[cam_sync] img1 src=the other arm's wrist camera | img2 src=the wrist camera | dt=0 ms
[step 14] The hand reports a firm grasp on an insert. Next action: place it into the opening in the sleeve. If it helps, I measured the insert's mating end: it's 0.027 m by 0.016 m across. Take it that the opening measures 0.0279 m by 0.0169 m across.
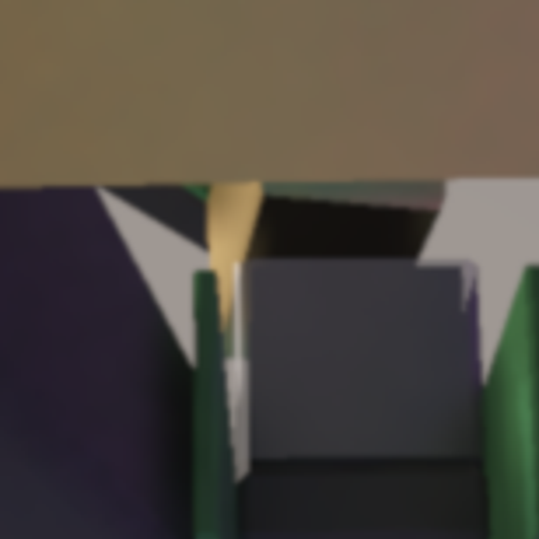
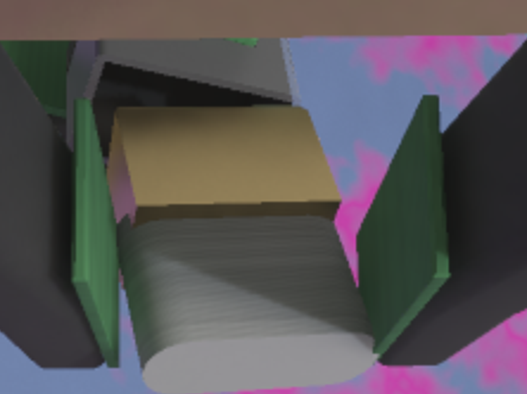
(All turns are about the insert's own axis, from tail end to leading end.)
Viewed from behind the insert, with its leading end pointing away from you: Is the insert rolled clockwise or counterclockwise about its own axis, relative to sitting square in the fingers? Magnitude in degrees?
clockwise, 9.8°

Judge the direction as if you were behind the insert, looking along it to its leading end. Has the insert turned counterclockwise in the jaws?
no

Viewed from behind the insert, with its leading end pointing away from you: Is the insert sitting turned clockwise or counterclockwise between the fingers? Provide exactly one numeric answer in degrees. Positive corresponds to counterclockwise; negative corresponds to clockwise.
-9.8
